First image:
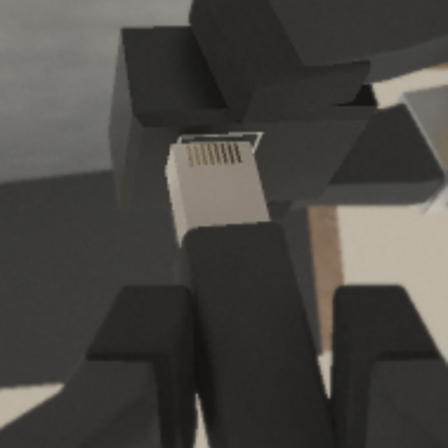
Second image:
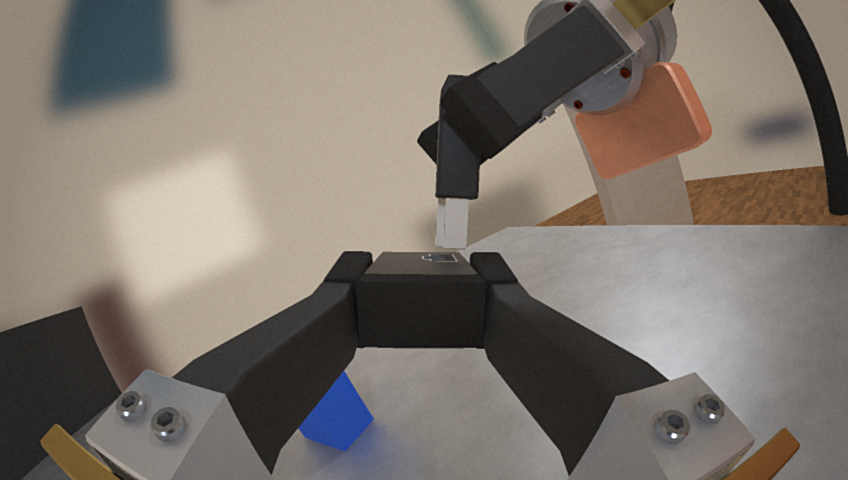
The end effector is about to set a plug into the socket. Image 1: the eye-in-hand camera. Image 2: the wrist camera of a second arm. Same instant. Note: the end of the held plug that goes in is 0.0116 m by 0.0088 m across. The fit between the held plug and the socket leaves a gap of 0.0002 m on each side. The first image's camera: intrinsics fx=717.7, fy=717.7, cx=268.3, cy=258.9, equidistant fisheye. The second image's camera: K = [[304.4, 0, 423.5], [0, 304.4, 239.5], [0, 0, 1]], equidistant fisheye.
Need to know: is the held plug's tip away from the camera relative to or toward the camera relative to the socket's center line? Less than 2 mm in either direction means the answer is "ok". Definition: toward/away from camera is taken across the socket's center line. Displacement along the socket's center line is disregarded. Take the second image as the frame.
Away

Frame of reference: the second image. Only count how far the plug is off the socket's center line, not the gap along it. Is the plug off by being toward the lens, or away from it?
Away from the lens, 3.0 mm.

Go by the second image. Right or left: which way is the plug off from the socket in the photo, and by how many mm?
Right, 3.2 mm

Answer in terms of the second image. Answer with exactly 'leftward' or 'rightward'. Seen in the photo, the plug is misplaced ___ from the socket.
rightward

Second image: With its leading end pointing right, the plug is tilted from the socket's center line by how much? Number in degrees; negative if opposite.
-2

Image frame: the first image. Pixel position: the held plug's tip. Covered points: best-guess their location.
[206, 154]

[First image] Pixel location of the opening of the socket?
[216, 148]

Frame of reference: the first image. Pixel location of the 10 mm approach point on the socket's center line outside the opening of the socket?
[228, 205]

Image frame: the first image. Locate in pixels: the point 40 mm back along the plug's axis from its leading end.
[266, 420]

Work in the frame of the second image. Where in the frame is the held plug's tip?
[453, 246]

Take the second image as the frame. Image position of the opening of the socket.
[442, 257]

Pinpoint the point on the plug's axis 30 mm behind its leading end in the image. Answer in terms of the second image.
[457, 150]

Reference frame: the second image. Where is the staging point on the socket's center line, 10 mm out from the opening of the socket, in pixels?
[442, 224]

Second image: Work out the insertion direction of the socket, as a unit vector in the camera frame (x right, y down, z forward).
[-0.01, 0.99, 0.10]

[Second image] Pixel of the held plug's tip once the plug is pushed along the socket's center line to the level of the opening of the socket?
[452, 256]

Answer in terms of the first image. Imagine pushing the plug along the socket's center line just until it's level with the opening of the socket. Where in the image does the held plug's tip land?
[203, 136]

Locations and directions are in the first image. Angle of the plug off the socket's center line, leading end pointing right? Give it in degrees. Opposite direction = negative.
-1

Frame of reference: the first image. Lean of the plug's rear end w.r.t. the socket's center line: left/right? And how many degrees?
Right, 1°
